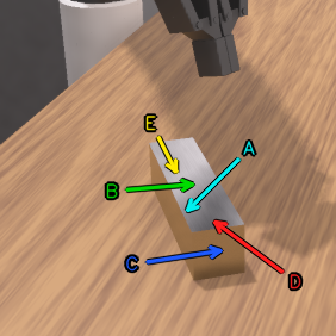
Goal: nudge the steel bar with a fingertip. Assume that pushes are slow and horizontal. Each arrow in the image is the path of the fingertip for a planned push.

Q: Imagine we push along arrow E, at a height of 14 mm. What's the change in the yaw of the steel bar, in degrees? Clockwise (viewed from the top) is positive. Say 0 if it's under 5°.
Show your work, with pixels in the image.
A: The push goes from (158, 137) to (175, 171).
In the image, it goes mostly down.
The center of mass is at (193, 202).
The push's line passes through the center of mass.
Pushing down, through the center of mass, slides it with almost no turn.
Answer: 0
